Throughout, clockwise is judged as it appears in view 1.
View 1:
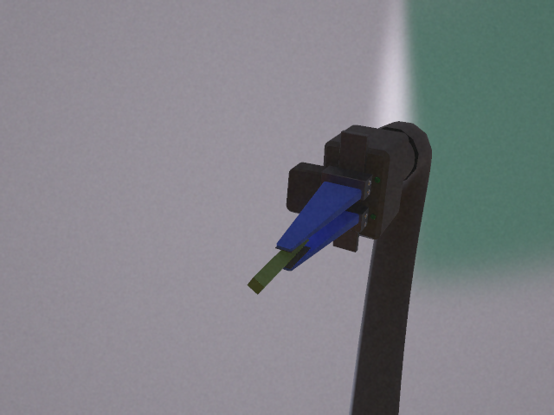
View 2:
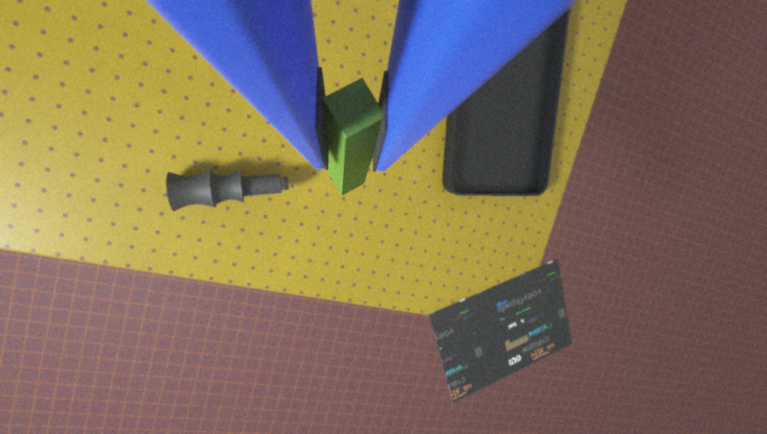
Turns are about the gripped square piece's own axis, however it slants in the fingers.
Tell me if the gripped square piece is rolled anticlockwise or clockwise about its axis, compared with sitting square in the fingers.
Clockwise
